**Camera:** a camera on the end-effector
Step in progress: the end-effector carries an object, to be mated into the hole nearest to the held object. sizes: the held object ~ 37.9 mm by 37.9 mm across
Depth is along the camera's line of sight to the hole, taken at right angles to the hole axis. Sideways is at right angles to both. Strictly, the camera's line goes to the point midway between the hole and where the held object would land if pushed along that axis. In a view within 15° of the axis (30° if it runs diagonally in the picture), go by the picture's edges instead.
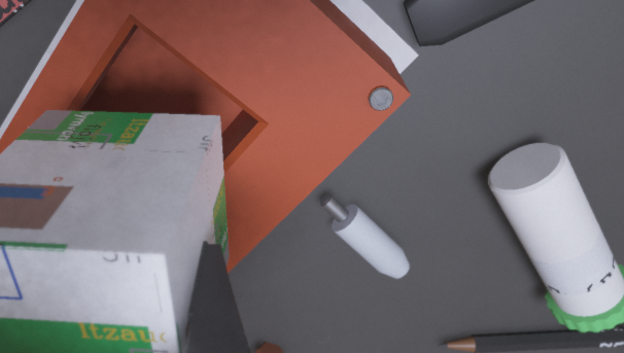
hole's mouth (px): [156, 132]
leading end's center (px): [145, 188]
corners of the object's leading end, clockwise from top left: [47, 109], [220, 115], [229, 255], [83, 248]
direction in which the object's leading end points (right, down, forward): [0.08, -0.58, 0.81]
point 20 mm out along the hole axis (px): [139, 167]
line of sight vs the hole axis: 27°
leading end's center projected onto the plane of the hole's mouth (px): [163, 145]
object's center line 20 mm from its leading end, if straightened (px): [124, 237]

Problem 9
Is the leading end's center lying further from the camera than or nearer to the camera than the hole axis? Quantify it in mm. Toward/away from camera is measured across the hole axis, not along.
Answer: further, 2.8 mm

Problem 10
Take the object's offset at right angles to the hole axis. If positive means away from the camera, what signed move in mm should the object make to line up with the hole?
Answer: -2.8 mm

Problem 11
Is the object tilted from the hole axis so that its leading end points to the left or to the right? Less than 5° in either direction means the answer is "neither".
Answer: neither

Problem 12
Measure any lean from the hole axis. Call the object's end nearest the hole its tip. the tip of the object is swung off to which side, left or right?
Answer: right

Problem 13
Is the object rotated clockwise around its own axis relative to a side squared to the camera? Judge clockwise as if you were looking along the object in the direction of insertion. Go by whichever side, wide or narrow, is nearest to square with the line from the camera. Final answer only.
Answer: no

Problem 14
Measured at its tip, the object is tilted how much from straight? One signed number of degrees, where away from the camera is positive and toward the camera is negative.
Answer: -3°
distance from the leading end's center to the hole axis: 4.2 mm
